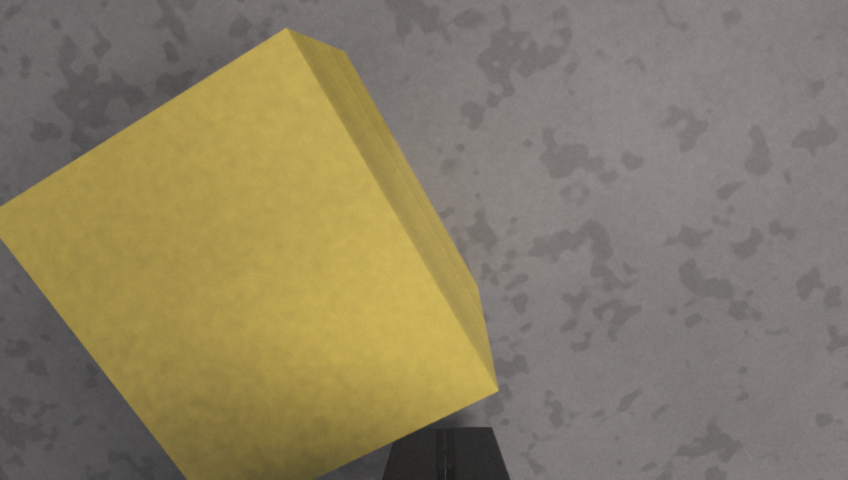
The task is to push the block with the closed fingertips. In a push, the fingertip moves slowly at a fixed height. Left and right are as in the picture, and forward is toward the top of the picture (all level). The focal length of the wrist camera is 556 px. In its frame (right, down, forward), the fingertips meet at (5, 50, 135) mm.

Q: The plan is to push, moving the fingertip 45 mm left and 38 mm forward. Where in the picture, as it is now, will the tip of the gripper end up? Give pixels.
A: (249, 298)

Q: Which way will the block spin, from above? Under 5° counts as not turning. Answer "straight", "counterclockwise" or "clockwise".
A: clockwise
